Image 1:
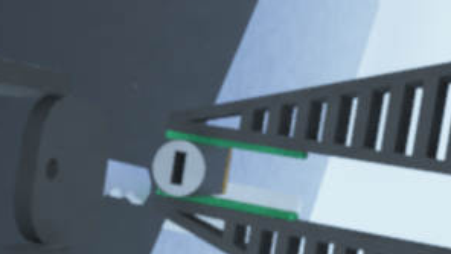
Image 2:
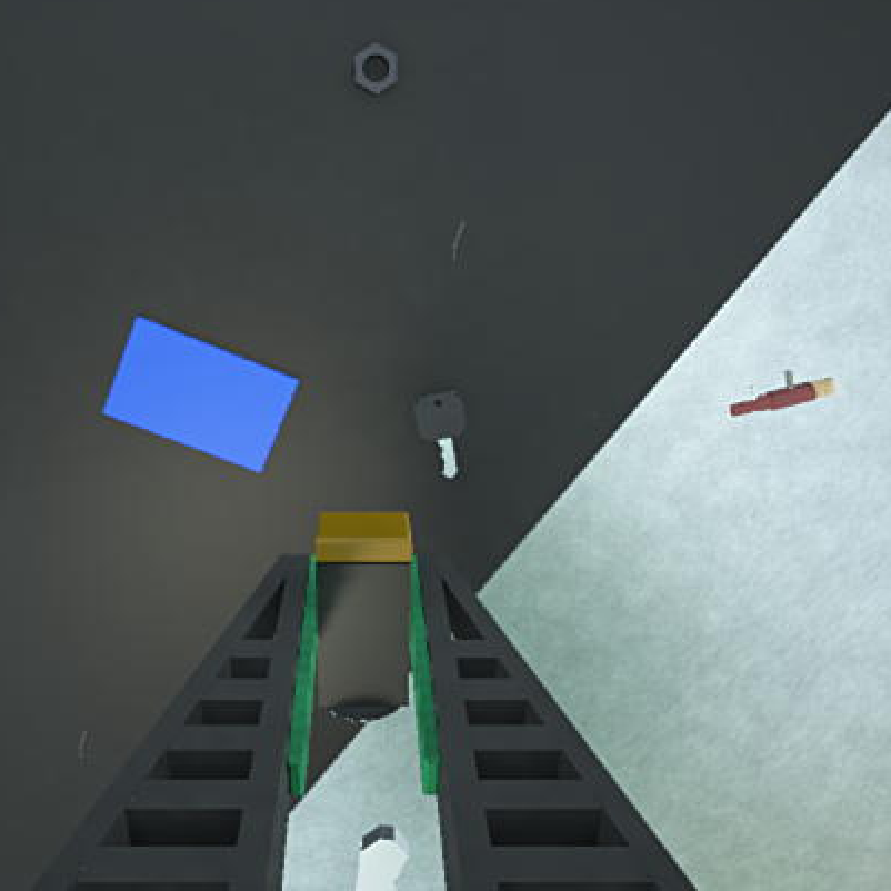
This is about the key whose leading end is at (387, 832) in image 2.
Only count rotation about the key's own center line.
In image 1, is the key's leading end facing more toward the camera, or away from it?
away
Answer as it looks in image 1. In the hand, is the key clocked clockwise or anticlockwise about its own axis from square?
clockwise
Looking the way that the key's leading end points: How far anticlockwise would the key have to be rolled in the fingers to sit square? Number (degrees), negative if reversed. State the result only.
6
